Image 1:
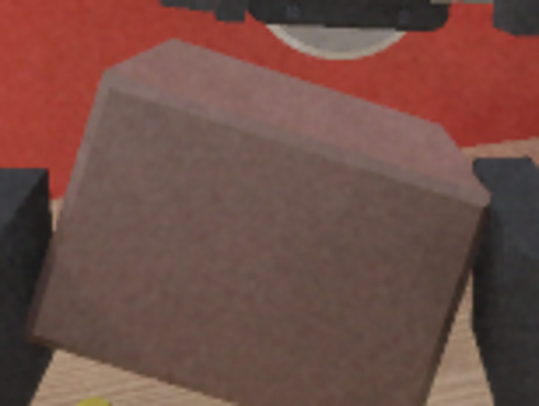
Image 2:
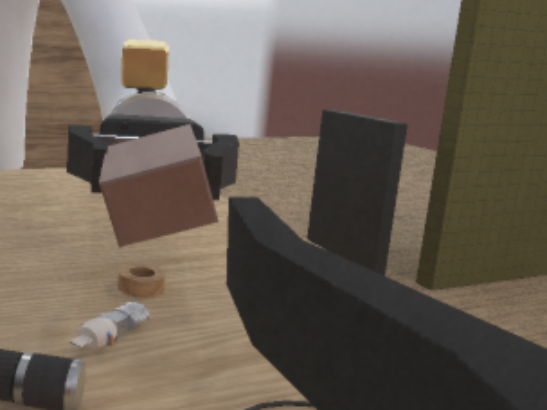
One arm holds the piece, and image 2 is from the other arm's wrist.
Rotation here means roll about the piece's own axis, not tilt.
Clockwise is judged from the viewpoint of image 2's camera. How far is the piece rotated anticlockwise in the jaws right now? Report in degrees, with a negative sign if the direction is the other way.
19
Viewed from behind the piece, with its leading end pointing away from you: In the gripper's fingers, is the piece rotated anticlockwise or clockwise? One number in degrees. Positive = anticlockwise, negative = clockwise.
-19
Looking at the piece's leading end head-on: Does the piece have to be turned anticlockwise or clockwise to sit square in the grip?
clockwise
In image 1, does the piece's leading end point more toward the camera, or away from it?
away
